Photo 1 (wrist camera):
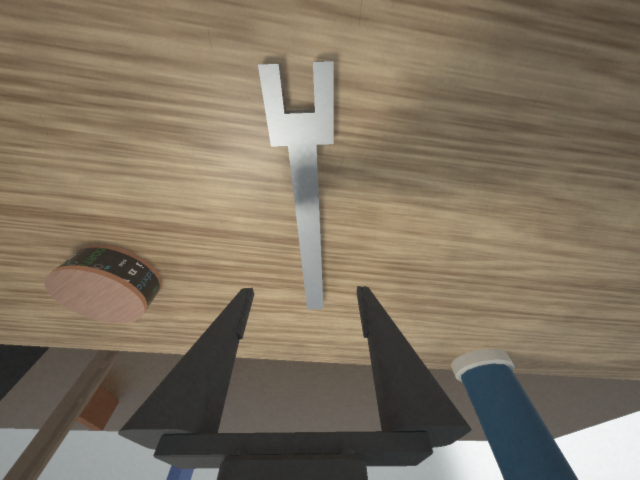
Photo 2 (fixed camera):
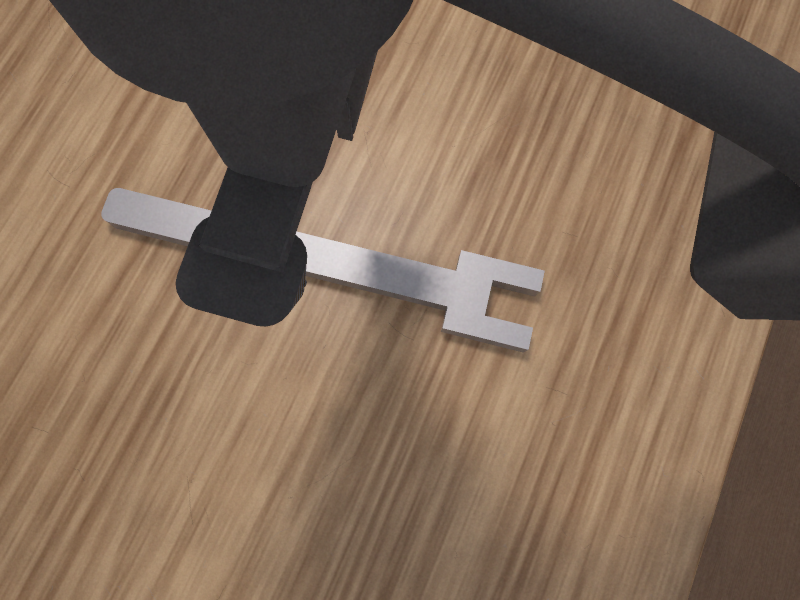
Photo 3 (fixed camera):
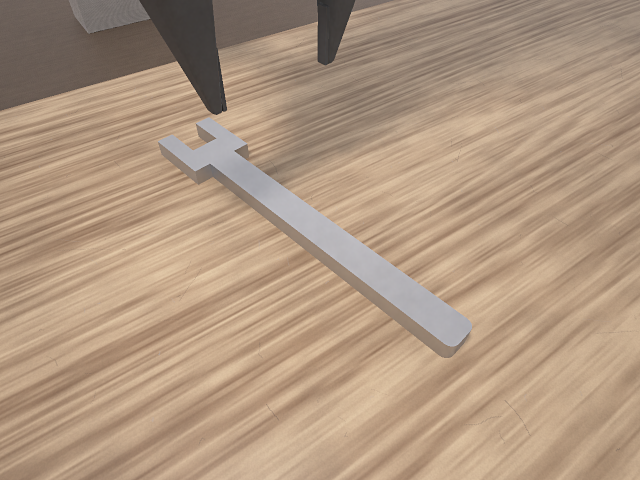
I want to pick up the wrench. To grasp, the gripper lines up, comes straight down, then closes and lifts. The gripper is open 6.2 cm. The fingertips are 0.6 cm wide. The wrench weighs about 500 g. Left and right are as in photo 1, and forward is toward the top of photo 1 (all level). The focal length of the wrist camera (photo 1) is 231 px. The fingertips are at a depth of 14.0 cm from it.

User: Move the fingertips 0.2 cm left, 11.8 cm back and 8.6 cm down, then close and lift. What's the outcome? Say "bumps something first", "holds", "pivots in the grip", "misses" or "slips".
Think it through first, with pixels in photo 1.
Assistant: Open fingertips: (285, 297) and (336, 296)
Their height above the table: 0.4 cm
Way in: clear.
The fingers overlap it by 0.8 cm from their tips.
Width at the pads: 1.9 cm
Once gripped, the pads press on it head-on.
Weight: about 500 g
Center of mass: (308, 216), 11.7 cm horizontally from the middle of where it's gripped
That's more twist than the pads can resist.
Answer: pivots in the grip

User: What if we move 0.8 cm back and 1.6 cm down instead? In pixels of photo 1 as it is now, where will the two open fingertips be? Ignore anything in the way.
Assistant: (261, 279) and (352, 278)
